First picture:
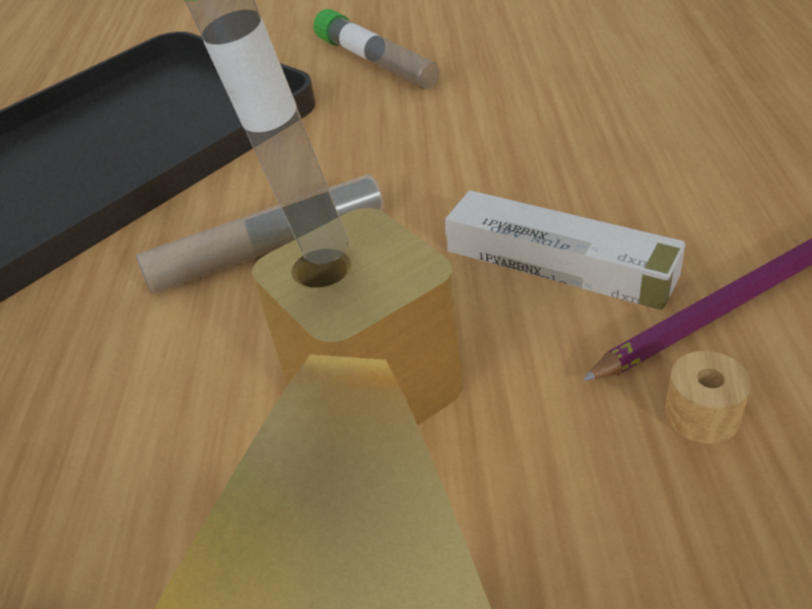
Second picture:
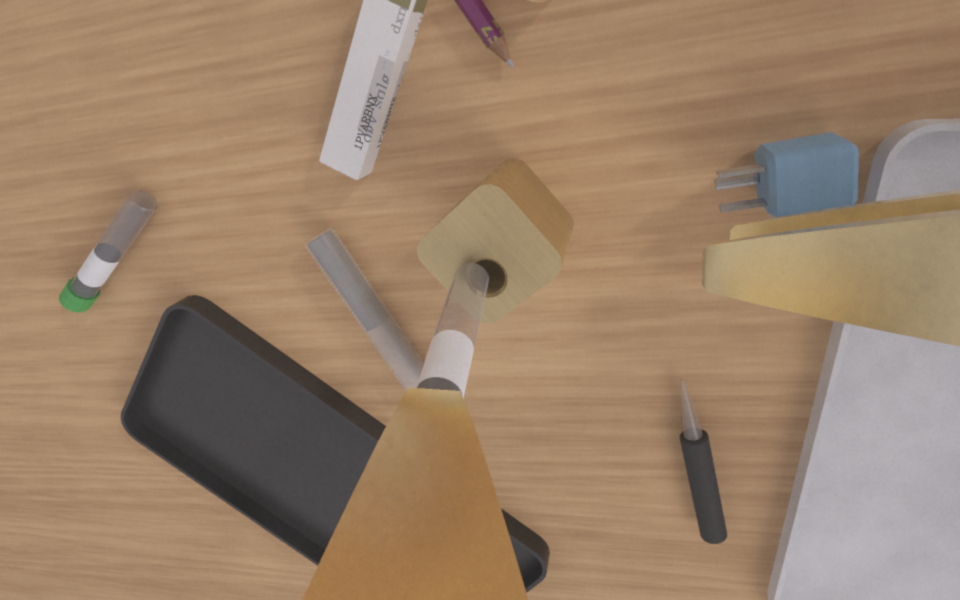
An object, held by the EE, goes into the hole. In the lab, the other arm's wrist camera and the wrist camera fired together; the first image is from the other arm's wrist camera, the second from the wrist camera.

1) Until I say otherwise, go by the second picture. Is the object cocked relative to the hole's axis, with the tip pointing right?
No

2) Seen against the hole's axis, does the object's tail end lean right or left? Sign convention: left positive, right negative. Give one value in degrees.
-7

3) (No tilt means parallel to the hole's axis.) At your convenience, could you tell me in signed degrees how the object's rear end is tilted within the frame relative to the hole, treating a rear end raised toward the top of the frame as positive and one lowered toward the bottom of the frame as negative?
-6°

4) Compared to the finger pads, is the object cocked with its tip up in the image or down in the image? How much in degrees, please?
6° up

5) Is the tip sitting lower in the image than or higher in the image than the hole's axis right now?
Higher

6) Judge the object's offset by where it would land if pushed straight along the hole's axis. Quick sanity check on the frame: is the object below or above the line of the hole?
Above
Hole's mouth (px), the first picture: (321,267)
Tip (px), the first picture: (326,248)
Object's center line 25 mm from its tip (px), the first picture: (296,178)
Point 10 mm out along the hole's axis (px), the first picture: (314,238)
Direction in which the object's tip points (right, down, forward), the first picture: [0.22, 0.64, 0.73]
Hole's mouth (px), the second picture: (486,277)
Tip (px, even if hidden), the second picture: (471,277)
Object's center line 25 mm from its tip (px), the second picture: (461,313)
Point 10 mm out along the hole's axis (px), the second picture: (480,288)
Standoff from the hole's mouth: 2.6 mm
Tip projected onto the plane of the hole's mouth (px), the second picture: (473,274)
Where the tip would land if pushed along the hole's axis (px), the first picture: (328,255)
